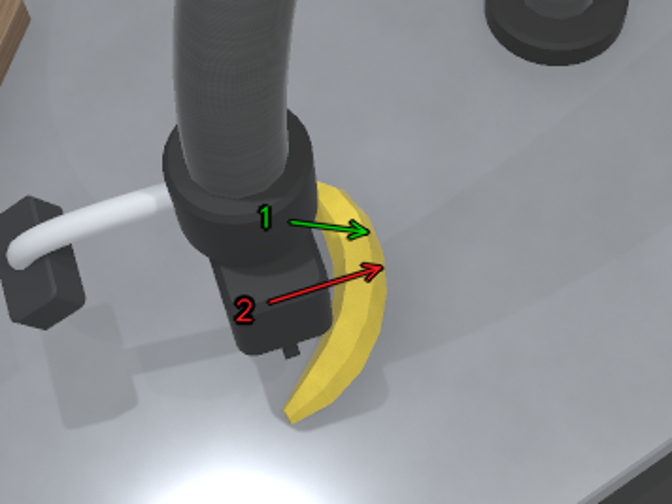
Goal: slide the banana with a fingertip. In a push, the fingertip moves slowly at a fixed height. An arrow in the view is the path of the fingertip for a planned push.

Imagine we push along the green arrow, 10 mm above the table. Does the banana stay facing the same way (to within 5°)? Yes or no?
No

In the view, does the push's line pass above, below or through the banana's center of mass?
Above it

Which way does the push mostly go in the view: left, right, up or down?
right

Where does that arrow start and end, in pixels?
From (290, 222) to (365, 231)
